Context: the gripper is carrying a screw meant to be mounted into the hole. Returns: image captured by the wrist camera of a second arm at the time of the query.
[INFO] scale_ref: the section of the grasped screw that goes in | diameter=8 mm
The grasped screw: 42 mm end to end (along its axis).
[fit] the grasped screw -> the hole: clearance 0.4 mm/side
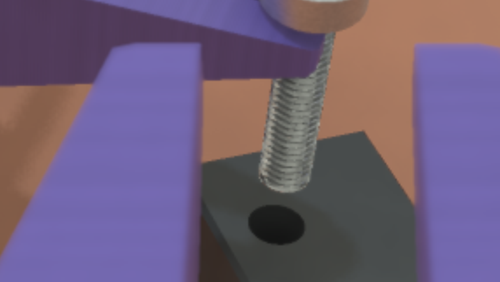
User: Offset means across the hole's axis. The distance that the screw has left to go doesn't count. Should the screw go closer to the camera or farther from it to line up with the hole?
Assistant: Farther

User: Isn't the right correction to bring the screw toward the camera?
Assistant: No

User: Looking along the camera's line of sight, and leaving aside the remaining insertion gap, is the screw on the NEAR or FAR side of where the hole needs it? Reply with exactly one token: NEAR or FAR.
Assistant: NEAR

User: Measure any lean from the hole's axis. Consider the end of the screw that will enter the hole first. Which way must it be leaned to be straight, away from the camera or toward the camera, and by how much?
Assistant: Toward the camera, 4°

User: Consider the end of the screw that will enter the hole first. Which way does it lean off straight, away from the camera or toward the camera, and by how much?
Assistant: Away from the camera, 4°
